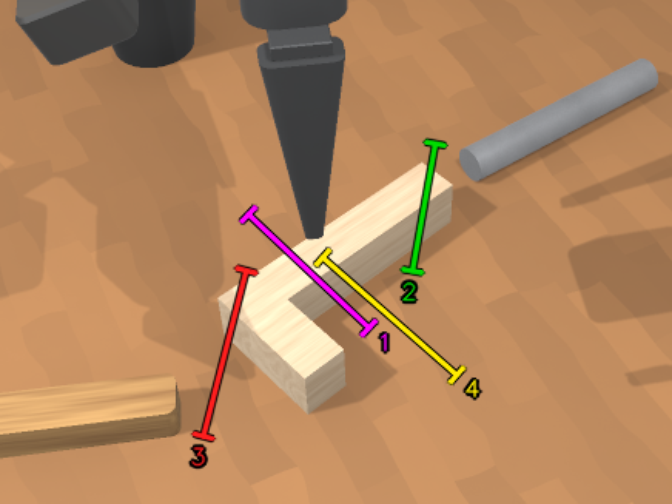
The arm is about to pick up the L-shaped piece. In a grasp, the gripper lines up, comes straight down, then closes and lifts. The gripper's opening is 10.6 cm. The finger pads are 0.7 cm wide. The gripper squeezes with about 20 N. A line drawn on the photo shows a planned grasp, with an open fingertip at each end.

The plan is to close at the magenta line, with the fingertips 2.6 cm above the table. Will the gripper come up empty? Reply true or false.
false
